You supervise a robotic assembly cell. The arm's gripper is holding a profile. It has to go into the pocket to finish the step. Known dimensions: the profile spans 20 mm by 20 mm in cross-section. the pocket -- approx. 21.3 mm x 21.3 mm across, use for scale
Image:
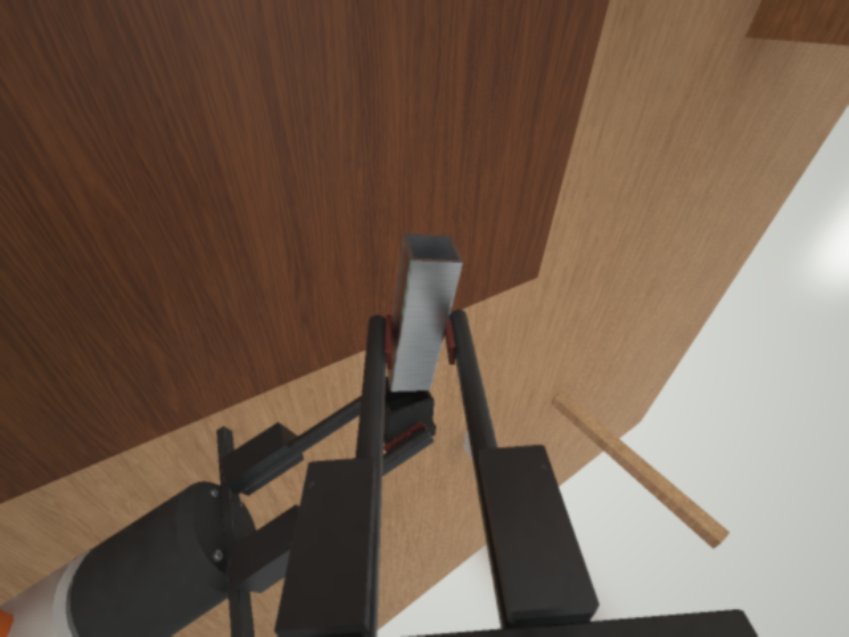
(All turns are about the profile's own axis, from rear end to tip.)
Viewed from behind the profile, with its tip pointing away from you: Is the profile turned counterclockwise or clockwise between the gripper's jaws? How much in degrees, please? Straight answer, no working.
counterclockwise, 6°
